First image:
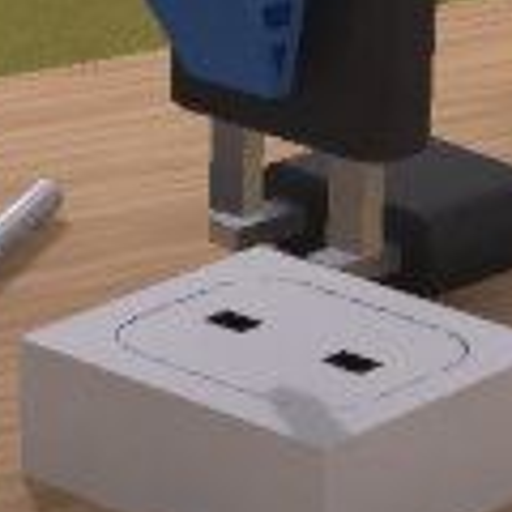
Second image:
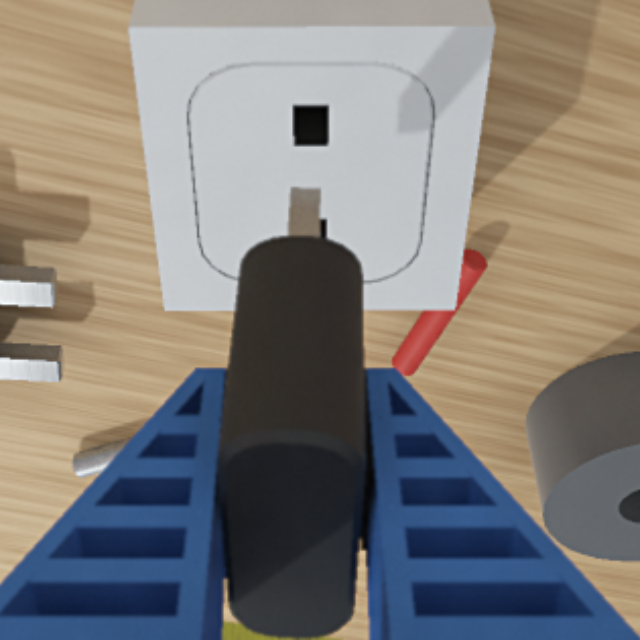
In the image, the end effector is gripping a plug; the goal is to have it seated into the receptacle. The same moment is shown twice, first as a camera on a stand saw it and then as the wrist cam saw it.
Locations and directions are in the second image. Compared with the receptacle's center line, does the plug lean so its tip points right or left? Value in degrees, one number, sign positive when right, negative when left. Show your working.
Tip at (305,261)
30 mm back along its center line: (296,443)
If it were straight, that would be at (307,444)
The difference has a component of 10.9 px left
At about 8.5 px/mm, that's 10.9 / 8.5 = 1.3 mm
Its tail end leans asin(1.3 / 30) = 2° that way, so its tip points right
Answer: 2

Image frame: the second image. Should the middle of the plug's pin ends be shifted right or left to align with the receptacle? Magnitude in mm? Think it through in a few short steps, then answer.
Tip at (305,261), receptacle at (310,183)
Gap along the axis ≈ 15.7 mm
Pushed straight in, it lands at (304,186)
Its miss has a component of 6.1 px left
Scale that way ≈ 6.62 px/mm
Offset = 6.1 / 6.62 = 0.9 mm
Answer: 0.9 mm right

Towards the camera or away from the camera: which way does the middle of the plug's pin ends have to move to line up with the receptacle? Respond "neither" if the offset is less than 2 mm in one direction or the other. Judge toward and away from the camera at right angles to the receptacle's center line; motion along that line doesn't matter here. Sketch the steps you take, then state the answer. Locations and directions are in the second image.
The second image: tip at (305,261), receptacle at (310,183)
The first image: tip at (293,231), receptacle at (291,341)
Let g be the gap along the axis, d the offset away from the second image's camera, and s the offset to the right in the second image
s ≈ -0.9 mm
In the second image it looks 10.9 mm out along the axis: 0.66 g + 0.75 d = 10.9
In the first image it looks 15.0 mm out along the axis: 0.93 g + 0.25 d - 0.28 s = 15.0
Solving: g = 15.7 mm, d = 0.8 mm
Answer: neither
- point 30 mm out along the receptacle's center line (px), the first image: (293,136)
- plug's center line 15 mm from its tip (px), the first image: (297,127)
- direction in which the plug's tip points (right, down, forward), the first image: [-0.04, 0.97, 0.25]
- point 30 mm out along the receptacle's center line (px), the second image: (313,337)
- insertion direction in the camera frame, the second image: [0.00, -0.64, 0.76]
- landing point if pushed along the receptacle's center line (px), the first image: (292,338)
